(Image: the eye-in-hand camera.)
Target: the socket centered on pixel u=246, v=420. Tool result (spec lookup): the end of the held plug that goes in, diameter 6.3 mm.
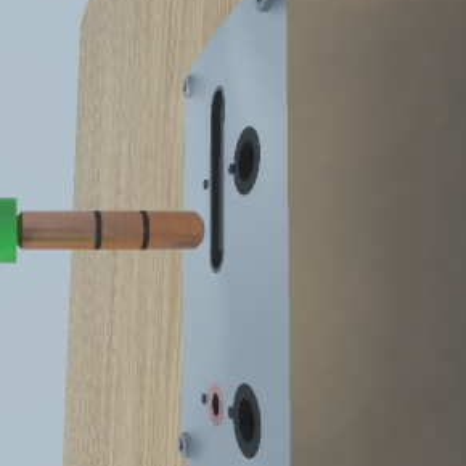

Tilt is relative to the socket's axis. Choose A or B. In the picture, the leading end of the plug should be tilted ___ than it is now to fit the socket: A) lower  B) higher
A
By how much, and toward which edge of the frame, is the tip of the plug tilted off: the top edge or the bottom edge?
3° toward the top edge
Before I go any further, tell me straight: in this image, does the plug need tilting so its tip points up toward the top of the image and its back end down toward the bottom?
No
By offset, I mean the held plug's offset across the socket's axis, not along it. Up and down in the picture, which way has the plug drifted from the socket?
Up
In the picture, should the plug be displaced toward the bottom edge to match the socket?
Yes
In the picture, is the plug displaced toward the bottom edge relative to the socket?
No
